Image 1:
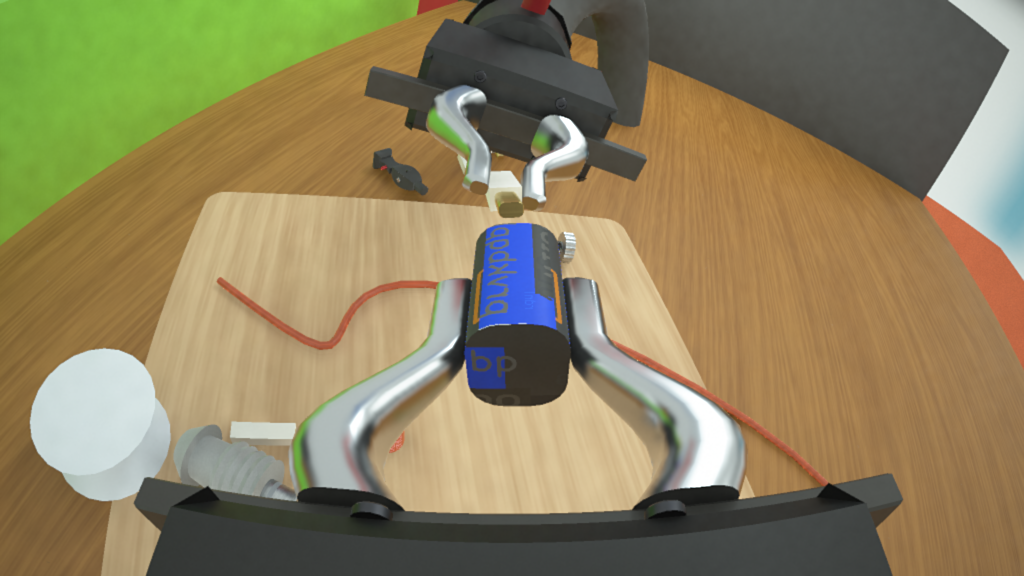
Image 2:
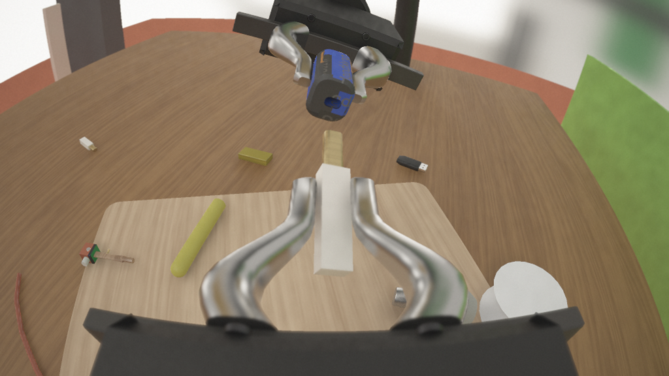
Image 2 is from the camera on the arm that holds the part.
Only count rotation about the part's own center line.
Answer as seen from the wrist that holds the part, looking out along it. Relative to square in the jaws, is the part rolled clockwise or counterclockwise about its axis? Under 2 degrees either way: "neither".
clockwise
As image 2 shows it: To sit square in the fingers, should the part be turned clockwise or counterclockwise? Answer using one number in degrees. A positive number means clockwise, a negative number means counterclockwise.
-20
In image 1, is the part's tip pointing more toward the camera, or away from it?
toward
